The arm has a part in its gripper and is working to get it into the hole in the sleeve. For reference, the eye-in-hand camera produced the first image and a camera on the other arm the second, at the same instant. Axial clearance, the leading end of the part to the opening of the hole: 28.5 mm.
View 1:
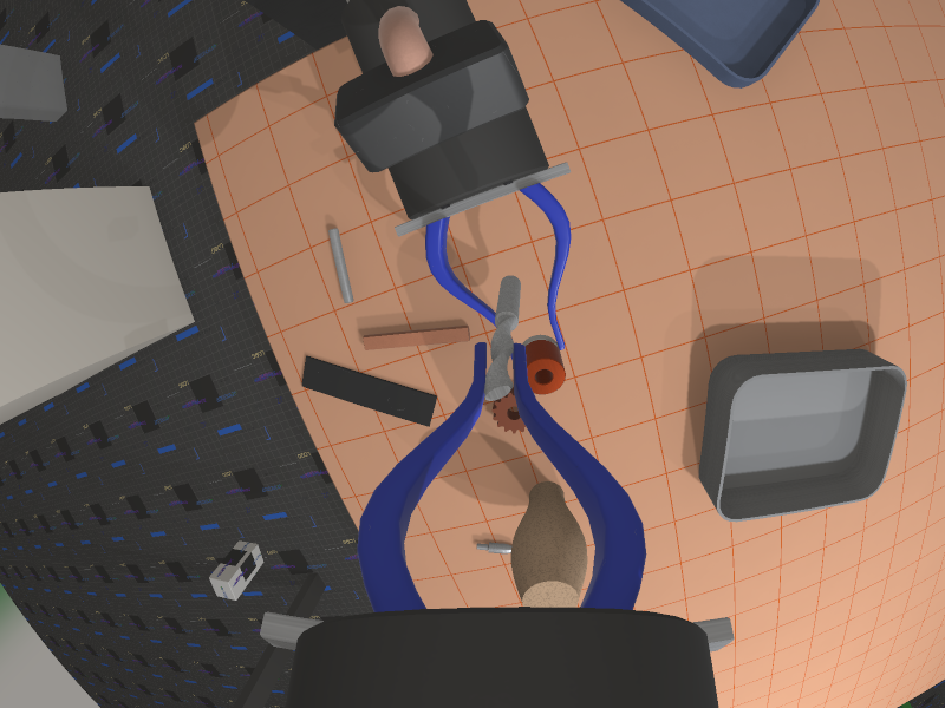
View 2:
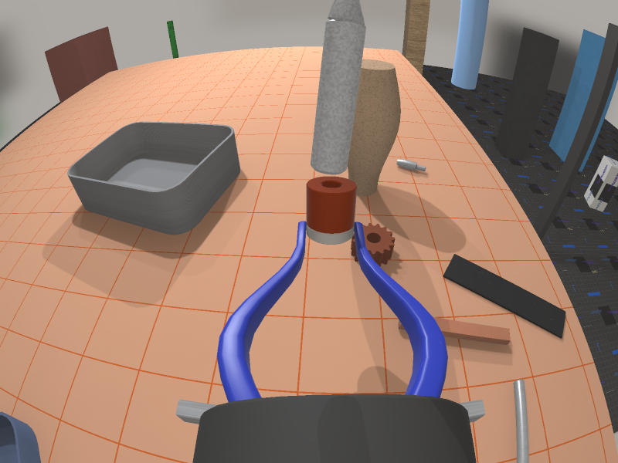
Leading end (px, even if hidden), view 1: (510, 283)
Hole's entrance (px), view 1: (543, 377)
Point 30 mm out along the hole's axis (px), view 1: (549, 411)
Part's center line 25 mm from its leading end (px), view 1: (507, 311)
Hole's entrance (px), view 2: (331, 183)
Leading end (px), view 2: (328, 169)
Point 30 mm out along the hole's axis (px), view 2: (333, 120)
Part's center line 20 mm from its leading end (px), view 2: (339, 83)
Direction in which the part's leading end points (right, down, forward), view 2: [-0.10, 0.86, 0.49]
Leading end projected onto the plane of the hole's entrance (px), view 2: (324, 270)
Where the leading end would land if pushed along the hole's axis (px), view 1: (508, 260)

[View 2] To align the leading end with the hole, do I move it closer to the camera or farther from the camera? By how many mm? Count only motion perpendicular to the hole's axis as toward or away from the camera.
69 mm farther

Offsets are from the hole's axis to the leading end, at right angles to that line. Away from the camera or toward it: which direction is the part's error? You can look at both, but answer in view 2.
Toward the camera.

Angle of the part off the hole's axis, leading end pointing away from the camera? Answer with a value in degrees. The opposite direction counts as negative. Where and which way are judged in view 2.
0

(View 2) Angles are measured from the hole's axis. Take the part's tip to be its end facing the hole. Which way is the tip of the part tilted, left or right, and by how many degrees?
Left, 5 degrees
